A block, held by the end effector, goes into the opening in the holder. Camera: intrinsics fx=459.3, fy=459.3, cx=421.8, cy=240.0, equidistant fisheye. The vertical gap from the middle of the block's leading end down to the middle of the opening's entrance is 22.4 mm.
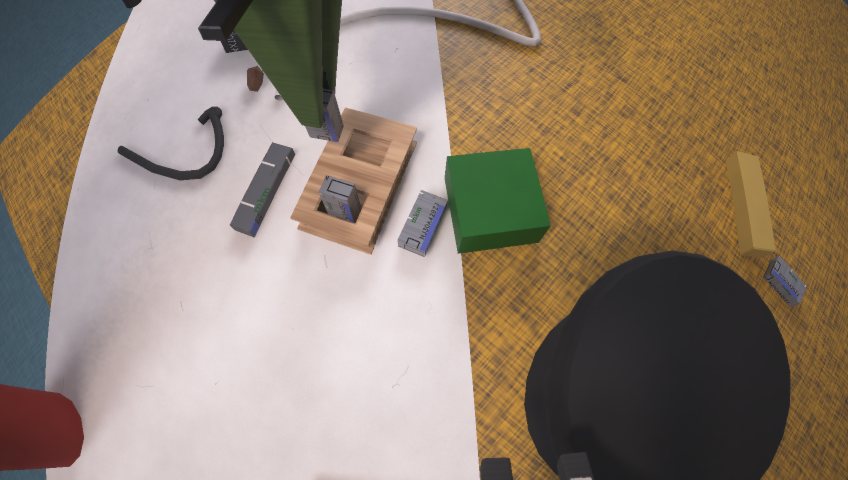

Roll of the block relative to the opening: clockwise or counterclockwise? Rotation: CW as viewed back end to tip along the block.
counterclockwise
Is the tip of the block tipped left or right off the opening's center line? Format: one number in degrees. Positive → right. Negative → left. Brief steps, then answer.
Tip at (326, 131)
10 mm back along its center line: (323, 122)
If it were straight, that would be at (323, 121)
The difference has a component of 0.4 px left
At about 1.89 px/mm, that's 0.4 / 1.89 = 0.2 mm
Its back end leans asin(0.2 / 10) = 1° that way, so its tip points right
Final answer: 1
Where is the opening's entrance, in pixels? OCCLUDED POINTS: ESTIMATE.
(366, 147)
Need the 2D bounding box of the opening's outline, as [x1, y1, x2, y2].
[341, 130, 391, 165]
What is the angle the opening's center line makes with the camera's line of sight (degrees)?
32°
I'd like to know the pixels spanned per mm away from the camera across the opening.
1.4
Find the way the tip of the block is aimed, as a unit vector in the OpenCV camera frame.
[0.00, 0.30, 0.95]
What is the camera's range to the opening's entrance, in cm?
27.3 cm
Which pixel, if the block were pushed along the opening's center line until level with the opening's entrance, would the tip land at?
(333, 152)
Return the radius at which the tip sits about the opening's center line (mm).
19.8 mm
